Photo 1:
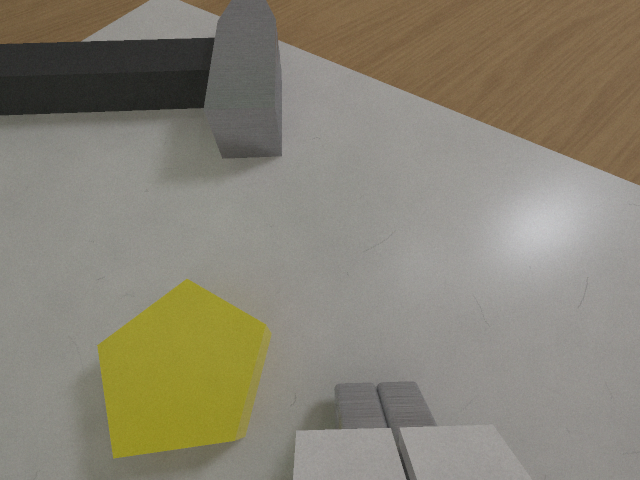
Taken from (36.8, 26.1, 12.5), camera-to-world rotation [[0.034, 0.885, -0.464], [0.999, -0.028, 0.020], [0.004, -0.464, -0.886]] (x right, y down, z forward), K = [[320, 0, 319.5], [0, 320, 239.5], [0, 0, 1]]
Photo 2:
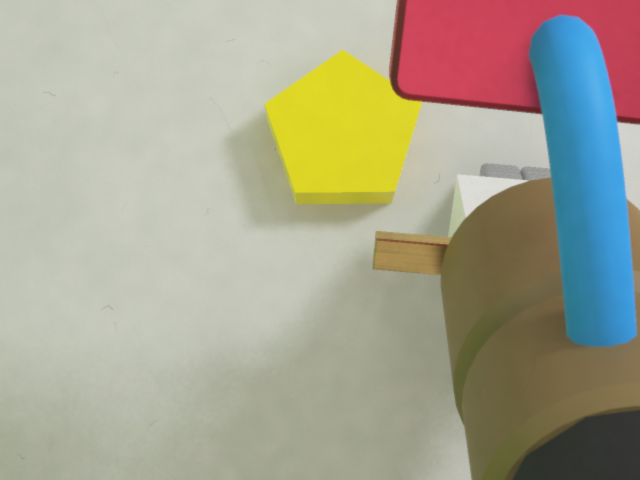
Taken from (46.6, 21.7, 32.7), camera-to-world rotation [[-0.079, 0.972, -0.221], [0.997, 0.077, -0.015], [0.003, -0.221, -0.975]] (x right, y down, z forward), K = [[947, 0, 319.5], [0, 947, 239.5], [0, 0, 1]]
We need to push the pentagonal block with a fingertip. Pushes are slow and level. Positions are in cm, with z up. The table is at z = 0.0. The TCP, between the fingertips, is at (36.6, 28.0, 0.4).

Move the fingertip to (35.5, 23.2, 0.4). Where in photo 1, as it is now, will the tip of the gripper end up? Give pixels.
(233, 369)

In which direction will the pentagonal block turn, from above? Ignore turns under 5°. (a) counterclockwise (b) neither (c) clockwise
b

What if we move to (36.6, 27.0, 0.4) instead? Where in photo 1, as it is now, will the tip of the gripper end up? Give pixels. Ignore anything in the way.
(345, 397)
